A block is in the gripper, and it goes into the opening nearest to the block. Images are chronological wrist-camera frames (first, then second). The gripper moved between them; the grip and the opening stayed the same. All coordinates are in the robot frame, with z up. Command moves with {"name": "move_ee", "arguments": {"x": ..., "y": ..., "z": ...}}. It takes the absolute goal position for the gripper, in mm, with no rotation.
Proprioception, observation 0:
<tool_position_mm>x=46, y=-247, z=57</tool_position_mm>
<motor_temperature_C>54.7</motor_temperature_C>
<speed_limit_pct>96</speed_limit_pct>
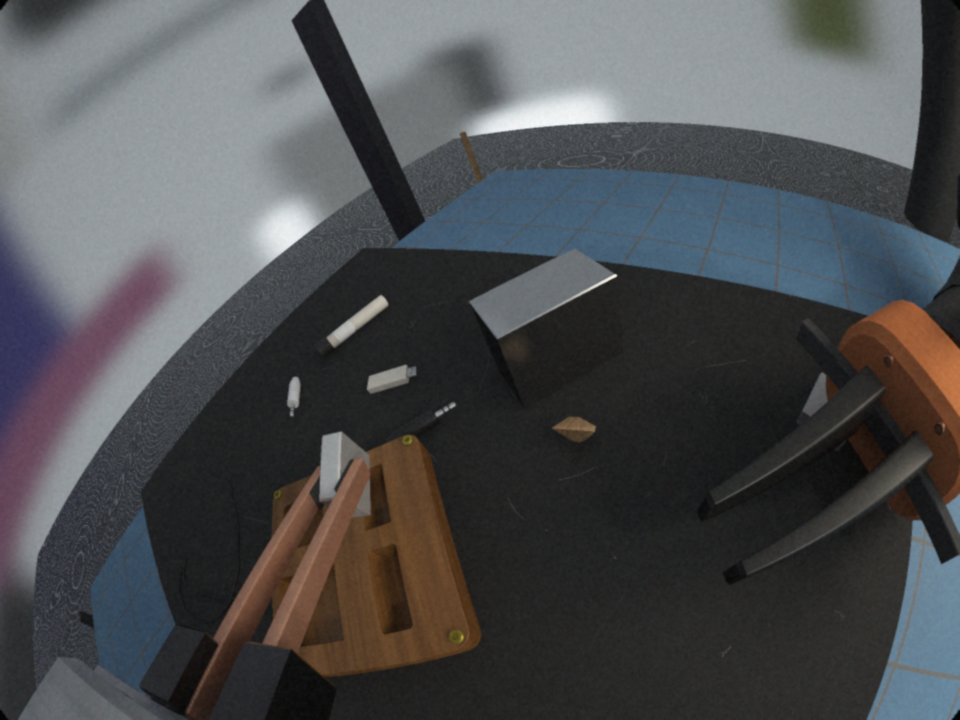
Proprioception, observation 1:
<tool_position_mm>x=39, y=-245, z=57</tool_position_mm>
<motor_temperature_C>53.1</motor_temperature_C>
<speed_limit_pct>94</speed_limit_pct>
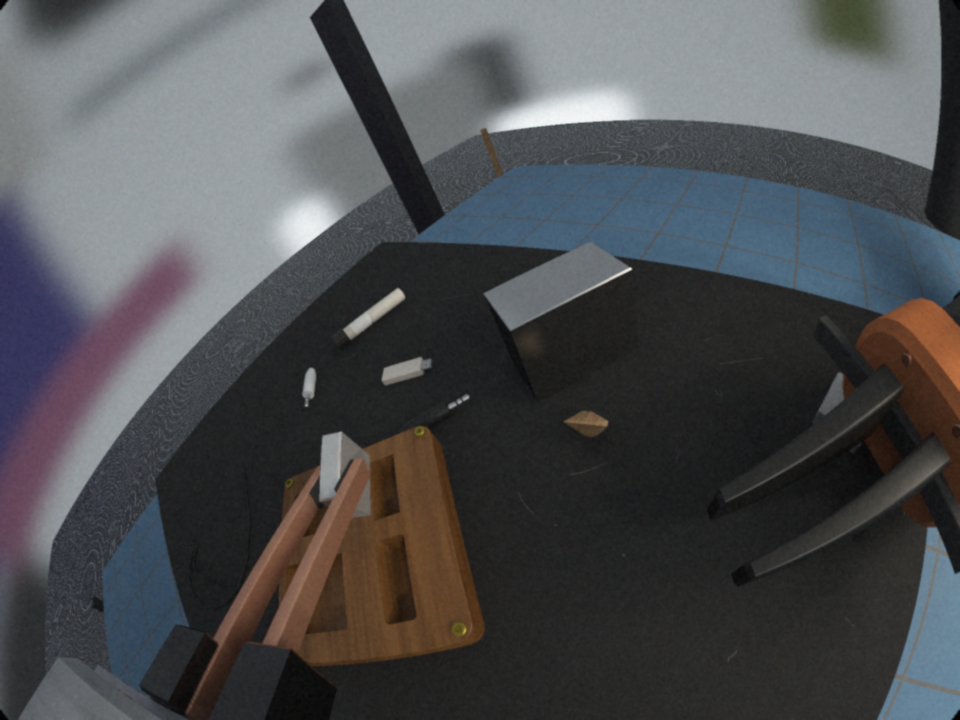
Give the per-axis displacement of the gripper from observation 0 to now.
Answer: x=-7, y=2, z=0

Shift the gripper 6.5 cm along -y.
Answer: {"name": "move_ee", "arguments": {"x": 39, "y": -310, "z": 57}}
